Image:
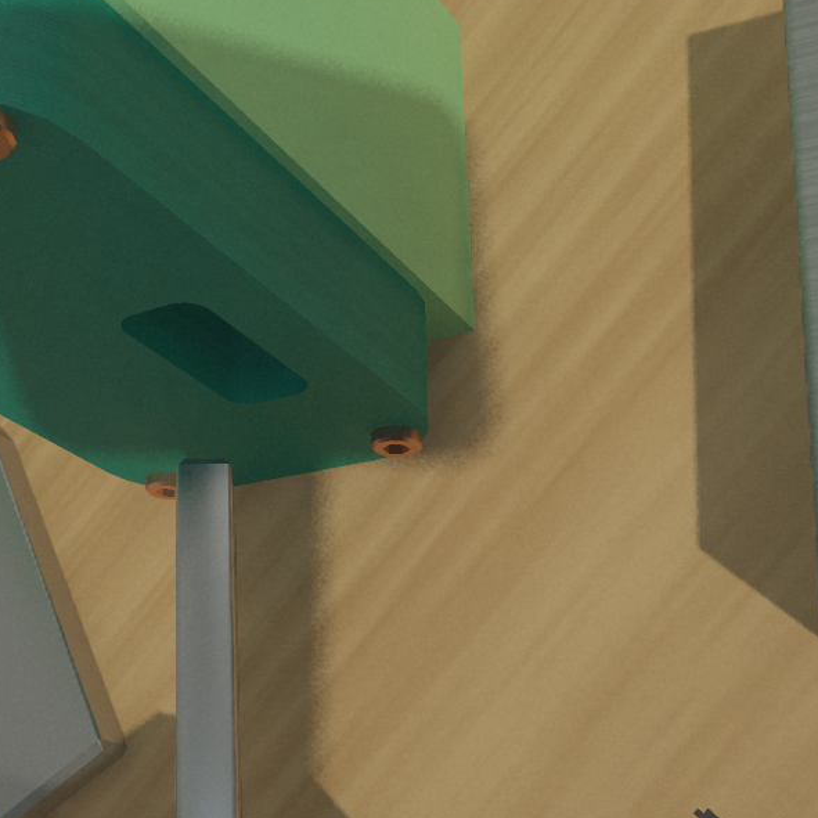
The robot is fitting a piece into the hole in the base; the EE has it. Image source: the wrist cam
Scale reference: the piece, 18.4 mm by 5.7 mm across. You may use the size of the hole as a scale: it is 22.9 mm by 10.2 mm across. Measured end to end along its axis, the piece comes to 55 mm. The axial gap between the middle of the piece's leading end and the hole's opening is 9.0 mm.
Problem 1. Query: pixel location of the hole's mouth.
x=217, y=356
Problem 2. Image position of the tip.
x=207, y=488
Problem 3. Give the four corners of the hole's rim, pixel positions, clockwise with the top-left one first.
x=109, y=321, x=193, y=297, x=318, y=389, x=238, y=407
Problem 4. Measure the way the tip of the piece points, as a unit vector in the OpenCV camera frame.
[0.01, -0.86, 0.50]
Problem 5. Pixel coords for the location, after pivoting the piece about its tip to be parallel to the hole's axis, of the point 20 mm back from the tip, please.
x=196, y=675
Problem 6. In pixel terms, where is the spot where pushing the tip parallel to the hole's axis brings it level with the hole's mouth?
x=211, y=412
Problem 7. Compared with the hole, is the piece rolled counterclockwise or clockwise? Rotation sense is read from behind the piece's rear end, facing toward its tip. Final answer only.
Clockwise
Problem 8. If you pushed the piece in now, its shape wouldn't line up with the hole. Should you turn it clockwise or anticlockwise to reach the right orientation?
Turn it anticlockwise.
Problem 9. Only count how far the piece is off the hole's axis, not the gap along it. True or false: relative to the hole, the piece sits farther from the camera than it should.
True
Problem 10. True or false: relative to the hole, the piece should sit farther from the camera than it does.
False
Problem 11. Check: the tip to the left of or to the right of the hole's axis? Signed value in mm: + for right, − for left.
-0.2
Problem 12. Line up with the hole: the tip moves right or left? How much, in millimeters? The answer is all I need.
0.2 mm right
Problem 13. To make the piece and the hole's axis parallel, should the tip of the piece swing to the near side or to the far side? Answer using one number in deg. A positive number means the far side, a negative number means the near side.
-1.1
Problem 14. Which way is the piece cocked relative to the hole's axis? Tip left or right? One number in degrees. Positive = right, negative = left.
-3.8
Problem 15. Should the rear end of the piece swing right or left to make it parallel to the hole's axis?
Left
